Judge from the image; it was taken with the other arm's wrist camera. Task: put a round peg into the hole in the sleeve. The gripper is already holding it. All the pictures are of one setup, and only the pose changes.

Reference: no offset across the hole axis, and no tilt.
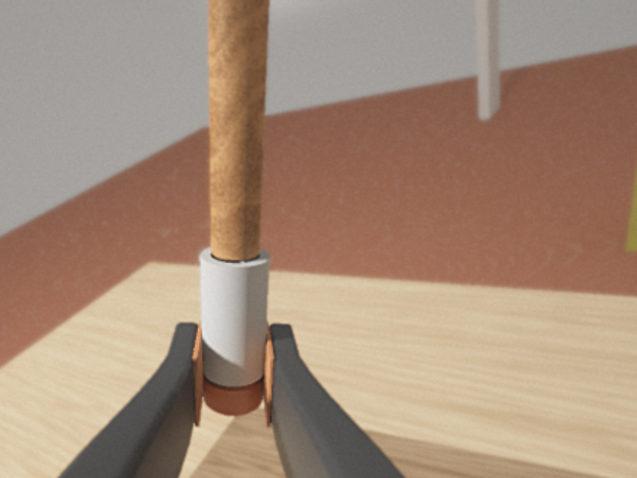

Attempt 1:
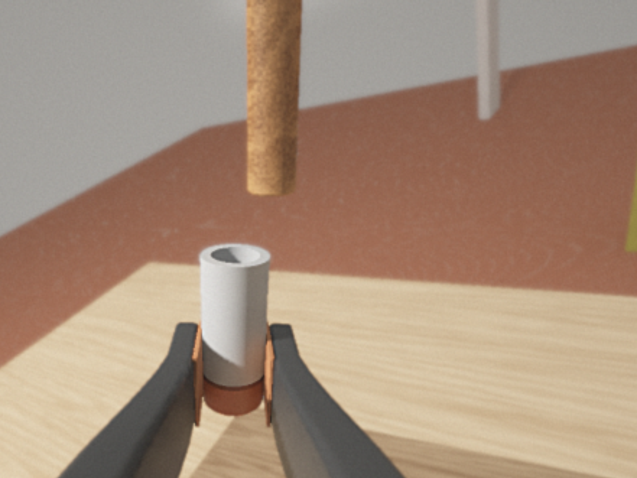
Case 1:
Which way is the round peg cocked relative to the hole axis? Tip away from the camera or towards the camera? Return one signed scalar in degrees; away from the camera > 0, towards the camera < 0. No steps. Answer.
-2
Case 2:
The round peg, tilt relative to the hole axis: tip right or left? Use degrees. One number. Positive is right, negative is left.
2
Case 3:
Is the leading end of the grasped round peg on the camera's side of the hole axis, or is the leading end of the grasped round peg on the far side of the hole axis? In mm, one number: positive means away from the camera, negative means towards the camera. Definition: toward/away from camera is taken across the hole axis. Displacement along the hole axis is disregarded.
7.6
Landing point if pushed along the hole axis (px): (269, 244)

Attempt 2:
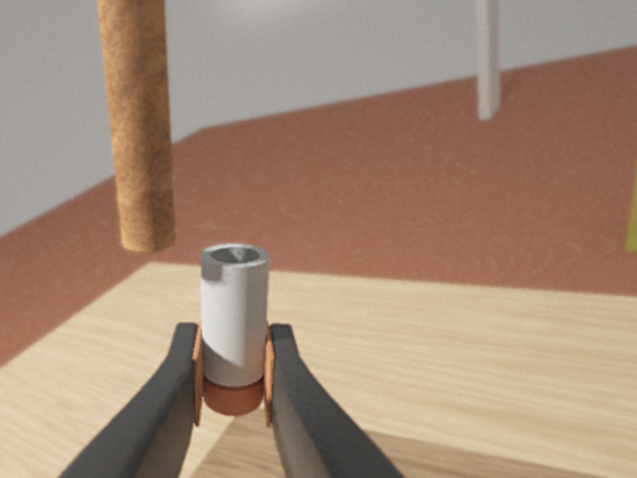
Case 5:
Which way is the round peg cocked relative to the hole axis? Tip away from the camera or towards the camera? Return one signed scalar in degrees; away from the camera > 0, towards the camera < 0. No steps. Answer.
0
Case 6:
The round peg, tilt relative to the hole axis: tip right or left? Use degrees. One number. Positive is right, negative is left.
0
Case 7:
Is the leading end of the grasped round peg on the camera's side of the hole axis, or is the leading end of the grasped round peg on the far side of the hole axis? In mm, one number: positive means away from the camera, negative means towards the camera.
-5.6
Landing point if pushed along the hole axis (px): (151, 265)

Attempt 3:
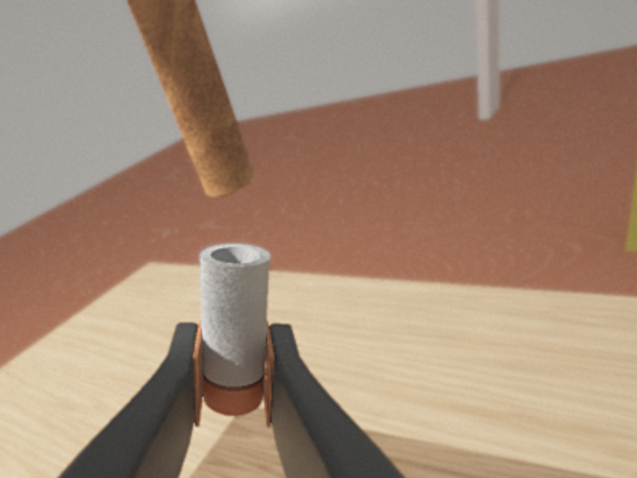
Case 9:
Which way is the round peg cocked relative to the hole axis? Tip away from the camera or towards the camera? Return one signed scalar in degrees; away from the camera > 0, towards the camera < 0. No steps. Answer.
7
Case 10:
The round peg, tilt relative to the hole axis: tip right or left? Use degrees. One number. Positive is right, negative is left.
21
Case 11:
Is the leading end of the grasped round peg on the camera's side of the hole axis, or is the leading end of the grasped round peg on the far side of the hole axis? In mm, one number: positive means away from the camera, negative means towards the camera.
-1.3
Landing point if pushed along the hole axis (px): (230, 256)

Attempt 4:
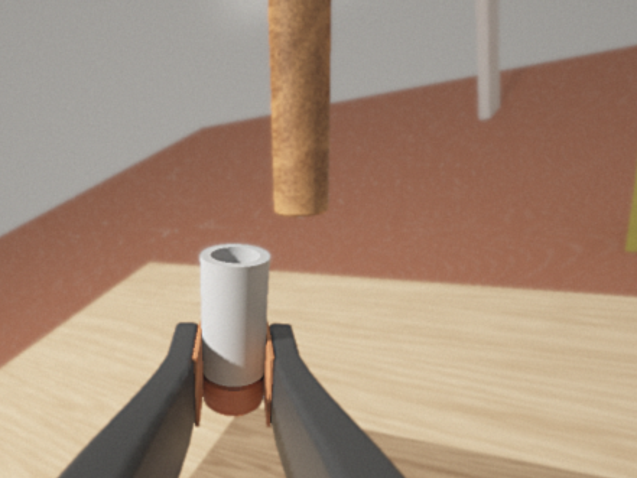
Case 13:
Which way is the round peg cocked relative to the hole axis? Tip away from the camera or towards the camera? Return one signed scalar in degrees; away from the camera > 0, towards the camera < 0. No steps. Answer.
-4
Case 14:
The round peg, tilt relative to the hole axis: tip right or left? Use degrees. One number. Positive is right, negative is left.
5
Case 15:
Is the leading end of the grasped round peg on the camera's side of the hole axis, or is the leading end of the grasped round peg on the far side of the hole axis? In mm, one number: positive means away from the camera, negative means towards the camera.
-4.8
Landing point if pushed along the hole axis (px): (297, 265)
